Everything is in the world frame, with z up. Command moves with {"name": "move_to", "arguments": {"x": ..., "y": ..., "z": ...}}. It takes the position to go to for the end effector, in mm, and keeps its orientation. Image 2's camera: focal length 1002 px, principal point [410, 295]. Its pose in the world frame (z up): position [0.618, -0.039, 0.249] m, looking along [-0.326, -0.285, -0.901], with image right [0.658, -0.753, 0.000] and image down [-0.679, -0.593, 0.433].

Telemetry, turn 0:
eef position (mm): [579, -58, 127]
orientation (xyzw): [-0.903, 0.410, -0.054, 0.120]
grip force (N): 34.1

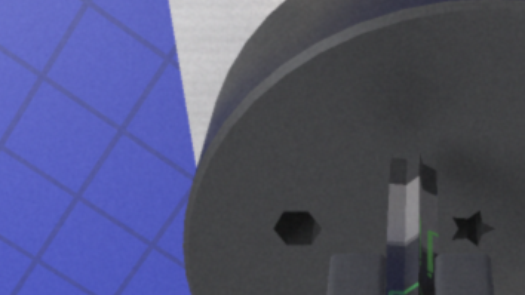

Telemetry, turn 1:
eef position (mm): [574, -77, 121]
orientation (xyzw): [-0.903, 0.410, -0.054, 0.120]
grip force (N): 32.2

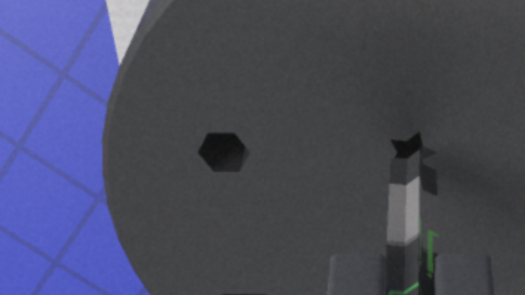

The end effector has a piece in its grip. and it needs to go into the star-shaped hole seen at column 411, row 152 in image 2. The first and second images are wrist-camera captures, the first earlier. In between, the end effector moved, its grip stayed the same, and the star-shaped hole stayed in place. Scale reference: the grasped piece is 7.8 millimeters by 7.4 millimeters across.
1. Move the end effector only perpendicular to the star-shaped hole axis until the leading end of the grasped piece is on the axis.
{"name": "move_to", "arguments": {"x": 574, "y": -77, "z": 121}}

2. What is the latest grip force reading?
32.2 N
